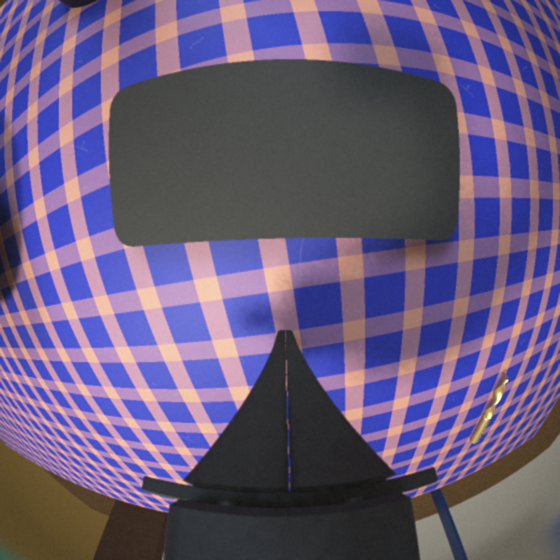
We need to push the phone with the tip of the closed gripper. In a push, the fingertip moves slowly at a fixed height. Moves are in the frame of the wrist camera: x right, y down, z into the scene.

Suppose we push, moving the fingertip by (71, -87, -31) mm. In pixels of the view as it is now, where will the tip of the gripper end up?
(440, 145)

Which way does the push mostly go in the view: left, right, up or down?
up

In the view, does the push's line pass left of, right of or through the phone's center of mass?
Right of it

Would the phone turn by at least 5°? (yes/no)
yes
